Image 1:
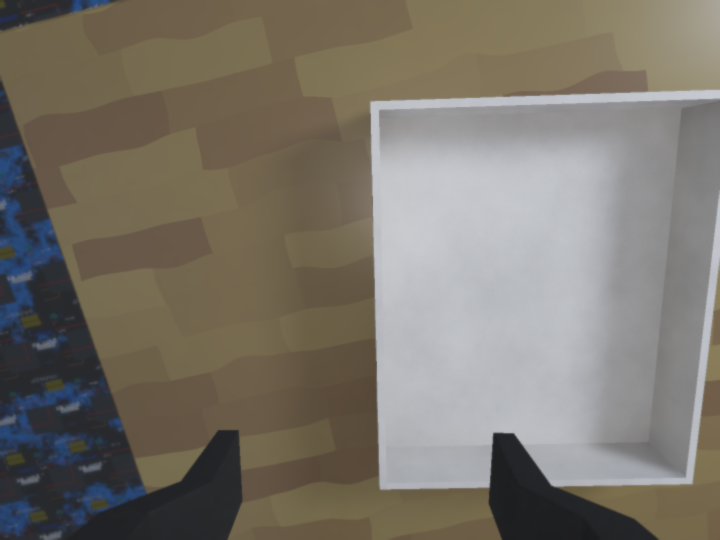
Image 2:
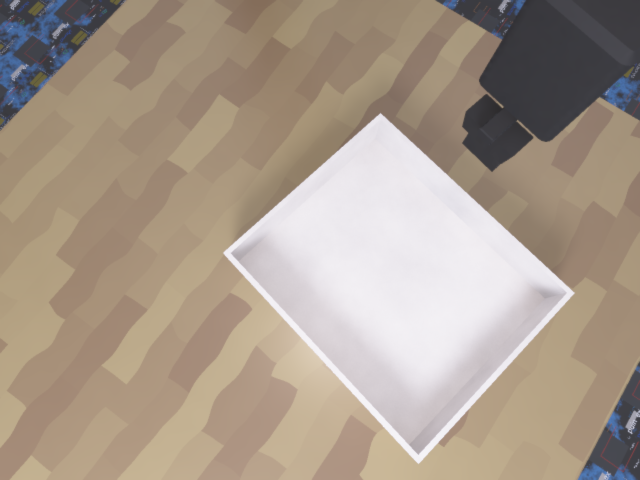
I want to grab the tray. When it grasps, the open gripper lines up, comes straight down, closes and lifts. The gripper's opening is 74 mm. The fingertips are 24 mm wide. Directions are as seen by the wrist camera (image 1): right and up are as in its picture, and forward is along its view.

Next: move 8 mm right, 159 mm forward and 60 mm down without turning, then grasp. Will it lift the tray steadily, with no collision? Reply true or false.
false
